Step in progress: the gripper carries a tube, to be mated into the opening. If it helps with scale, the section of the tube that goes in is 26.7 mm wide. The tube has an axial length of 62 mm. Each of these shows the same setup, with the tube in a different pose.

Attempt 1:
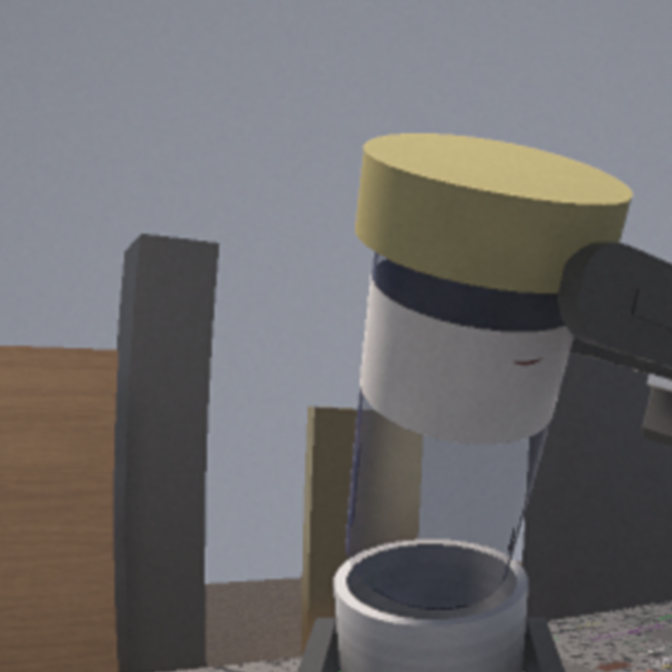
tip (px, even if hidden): (427, 553)
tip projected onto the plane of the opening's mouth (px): (427, 577)

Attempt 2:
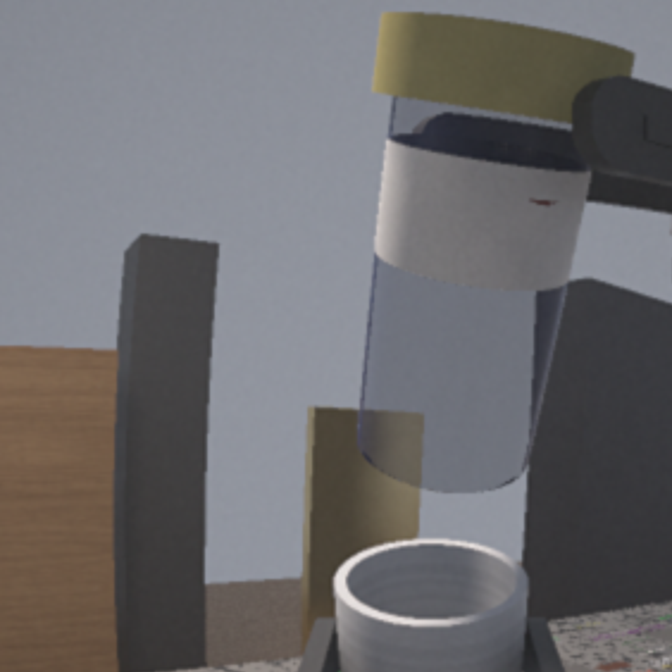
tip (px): (442, 450)
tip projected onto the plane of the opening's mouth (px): (441, 574)

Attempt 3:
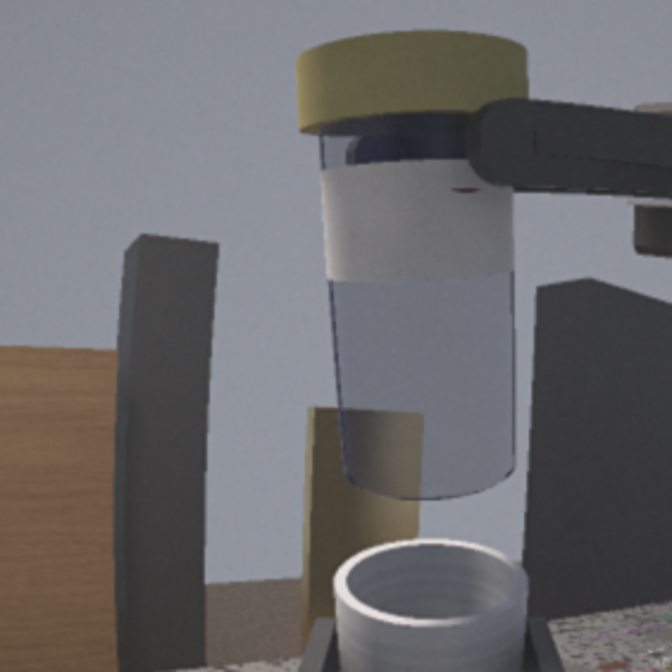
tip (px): (429, 470)
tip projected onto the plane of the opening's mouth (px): (430, 576)
